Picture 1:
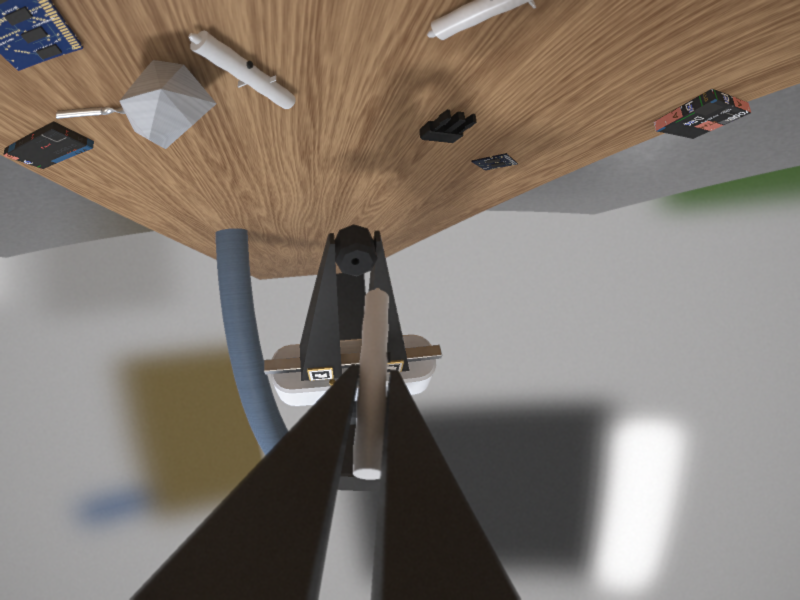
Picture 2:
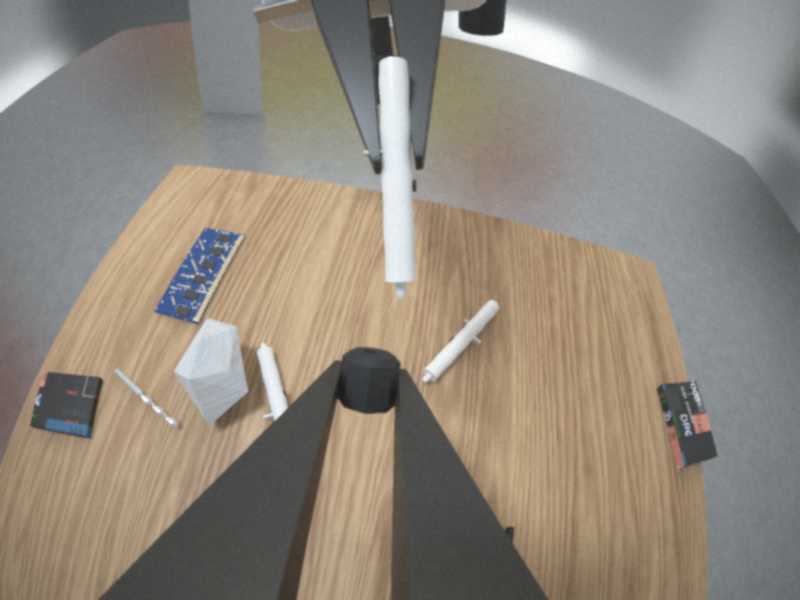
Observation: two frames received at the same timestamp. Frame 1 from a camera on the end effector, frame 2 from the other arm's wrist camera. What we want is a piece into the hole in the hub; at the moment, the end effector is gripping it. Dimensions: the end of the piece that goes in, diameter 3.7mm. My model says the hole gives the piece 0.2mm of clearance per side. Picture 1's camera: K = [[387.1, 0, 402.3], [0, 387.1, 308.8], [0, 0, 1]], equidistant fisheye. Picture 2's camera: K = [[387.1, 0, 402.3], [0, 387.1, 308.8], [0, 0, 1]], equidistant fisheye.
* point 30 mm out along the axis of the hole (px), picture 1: x=362, y=307
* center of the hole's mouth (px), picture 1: x=355, y=261
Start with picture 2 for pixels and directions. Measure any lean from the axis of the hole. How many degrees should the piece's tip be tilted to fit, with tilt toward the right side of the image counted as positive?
-10°
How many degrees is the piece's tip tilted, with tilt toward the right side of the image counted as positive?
10°
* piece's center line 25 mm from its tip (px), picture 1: x=375, y=334
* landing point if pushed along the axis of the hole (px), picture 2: x=393, y=355
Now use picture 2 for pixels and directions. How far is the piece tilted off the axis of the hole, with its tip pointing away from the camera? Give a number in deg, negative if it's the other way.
0
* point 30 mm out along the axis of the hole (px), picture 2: x=382, y=261
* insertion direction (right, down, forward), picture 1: [-0.18, -0.71, 0.68]
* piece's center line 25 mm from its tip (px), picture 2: x=398, y=219
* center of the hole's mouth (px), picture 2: x=370, y=351
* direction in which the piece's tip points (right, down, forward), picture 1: [-0.01, -0.71, 0.70]
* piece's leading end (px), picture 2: x=401, y=297
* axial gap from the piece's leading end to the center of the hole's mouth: 19.3 mm
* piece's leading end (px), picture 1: x=377, y=289
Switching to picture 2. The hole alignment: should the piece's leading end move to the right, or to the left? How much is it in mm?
7.6 mm left
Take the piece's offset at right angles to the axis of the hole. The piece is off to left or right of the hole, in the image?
Right
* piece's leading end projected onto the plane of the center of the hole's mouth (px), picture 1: x=371, y=261
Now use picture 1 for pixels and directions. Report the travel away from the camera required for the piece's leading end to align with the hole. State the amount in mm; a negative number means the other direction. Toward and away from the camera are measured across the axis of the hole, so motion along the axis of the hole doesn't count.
-1.6
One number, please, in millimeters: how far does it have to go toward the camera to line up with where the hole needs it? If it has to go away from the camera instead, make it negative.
+1.6 mm
